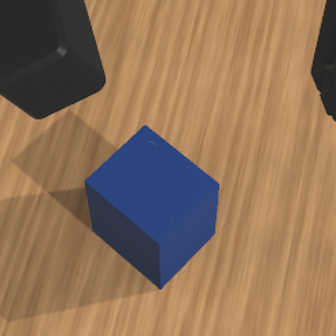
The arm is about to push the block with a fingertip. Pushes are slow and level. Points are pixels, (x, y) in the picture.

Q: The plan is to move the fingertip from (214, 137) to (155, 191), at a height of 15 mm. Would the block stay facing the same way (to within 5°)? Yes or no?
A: No
